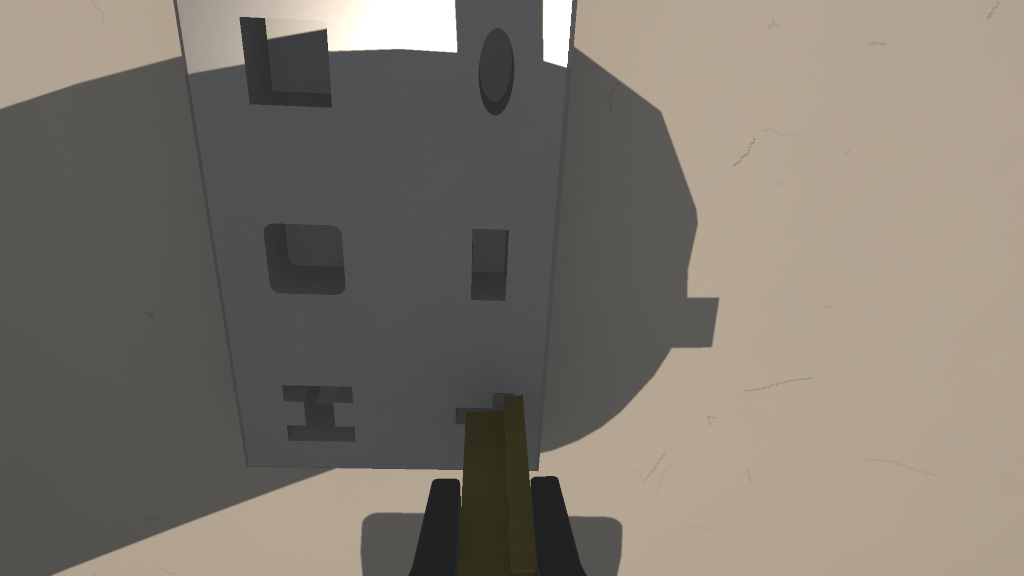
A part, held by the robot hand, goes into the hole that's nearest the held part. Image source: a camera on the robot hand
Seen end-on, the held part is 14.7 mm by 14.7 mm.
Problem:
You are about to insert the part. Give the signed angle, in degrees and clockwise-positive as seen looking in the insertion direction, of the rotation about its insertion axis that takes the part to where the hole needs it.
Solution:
+3°
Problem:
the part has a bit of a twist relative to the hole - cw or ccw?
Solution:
ccw
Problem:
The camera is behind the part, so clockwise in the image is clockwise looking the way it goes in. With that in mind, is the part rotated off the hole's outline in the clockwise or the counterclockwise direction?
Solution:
It's rotated off in the counterclockwise direction.
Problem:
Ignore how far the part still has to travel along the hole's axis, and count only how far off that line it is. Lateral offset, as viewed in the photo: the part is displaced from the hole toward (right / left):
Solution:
Right
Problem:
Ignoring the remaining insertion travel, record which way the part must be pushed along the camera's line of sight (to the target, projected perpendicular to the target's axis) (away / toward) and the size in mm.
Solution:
Away, 2.1 mm
